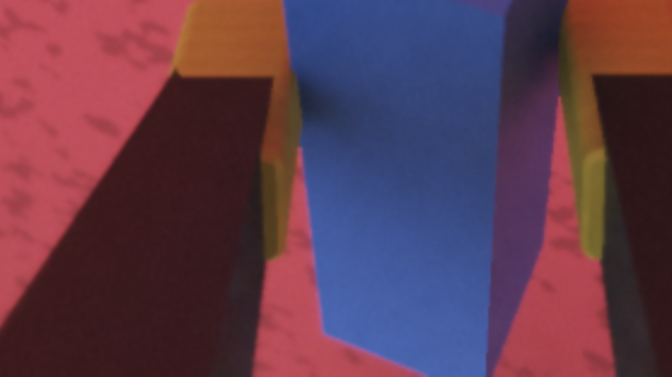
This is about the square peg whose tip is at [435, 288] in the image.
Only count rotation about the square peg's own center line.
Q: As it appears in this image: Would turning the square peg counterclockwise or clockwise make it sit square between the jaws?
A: counterclockwise

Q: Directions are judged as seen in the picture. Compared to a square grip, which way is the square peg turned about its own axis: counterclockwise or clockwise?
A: clockwise
